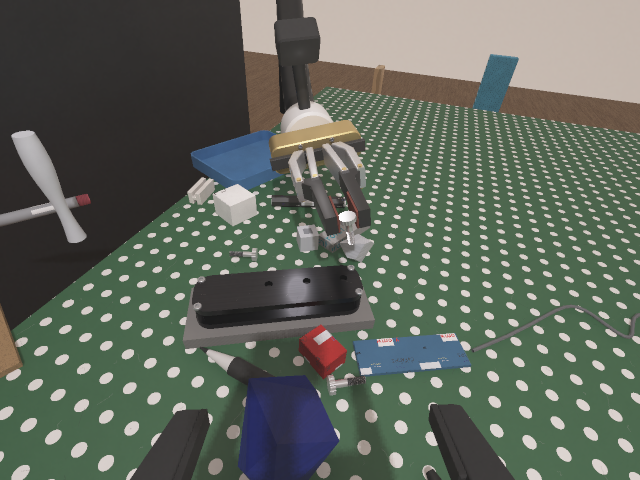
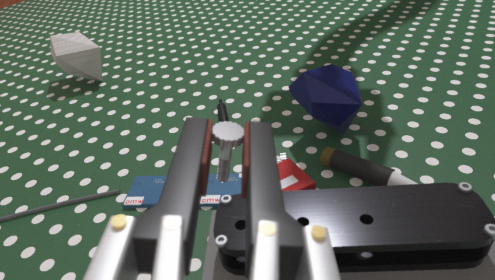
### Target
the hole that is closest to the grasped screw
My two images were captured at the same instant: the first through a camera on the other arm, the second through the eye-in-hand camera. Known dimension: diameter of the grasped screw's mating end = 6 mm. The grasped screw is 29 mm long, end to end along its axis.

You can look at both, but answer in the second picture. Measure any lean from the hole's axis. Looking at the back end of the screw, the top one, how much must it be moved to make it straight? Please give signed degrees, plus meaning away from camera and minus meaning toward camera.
+3°

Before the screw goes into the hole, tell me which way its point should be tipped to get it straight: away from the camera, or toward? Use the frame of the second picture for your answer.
Toward

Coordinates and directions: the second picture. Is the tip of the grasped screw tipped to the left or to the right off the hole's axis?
left

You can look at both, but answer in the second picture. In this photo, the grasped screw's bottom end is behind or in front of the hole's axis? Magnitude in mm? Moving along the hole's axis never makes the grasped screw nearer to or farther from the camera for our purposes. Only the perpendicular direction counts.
in front, 2 mm

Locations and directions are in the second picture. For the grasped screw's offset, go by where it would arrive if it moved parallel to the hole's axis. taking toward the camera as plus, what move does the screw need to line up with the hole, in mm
-2 mm
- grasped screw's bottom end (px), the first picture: (351, 242)
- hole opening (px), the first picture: (343, 277)
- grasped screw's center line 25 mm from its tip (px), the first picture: (347, 220)
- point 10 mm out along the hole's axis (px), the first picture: (344, 269)
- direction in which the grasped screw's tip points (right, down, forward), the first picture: [0.18, 0.74, 0.65]
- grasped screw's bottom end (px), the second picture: (222, 178)
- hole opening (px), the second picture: (241, 224)
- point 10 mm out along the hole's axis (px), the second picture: (238, 212)
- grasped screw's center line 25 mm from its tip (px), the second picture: (227, 137)
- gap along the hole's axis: 38 mm
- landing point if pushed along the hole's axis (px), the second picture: (233, 230)
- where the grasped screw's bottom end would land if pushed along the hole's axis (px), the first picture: (346, 274)
